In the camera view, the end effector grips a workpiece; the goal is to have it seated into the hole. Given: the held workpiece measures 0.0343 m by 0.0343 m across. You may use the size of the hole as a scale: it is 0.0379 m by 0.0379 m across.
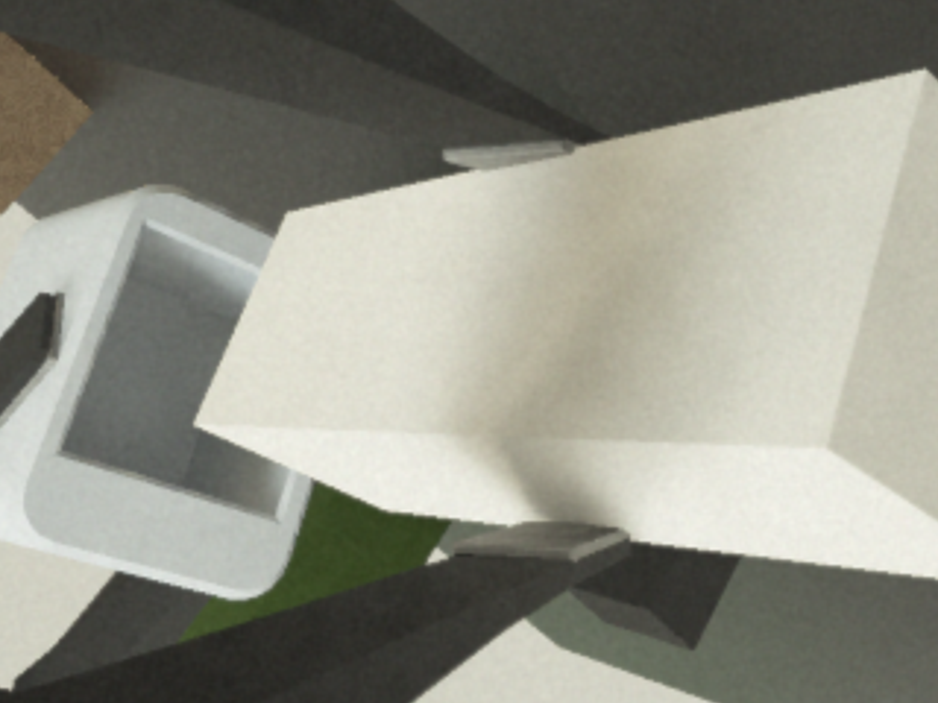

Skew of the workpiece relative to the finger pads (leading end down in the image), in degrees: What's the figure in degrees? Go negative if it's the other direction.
1
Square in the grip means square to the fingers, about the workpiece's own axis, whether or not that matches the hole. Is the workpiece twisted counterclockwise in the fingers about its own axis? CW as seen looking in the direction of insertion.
No
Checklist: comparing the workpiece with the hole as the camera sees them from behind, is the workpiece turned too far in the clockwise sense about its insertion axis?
Yes
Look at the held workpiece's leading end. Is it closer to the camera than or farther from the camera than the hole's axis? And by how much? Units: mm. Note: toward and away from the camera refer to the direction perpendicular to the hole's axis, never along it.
Farther, 6.5 mm
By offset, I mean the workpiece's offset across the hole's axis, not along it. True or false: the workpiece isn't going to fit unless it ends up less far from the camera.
True
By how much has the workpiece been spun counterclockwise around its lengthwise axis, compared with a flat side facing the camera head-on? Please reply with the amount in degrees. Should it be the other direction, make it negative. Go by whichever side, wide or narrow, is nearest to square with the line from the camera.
-27
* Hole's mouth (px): [215, 375]
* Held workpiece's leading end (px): [337, 365]
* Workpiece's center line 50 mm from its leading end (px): [542, 357]
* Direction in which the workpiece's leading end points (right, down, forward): [-0.68, 0.04, 0.73]
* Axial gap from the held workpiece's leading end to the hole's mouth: 28.7 mm
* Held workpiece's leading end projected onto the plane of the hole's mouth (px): [251, 368]
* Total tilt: 0 degrees
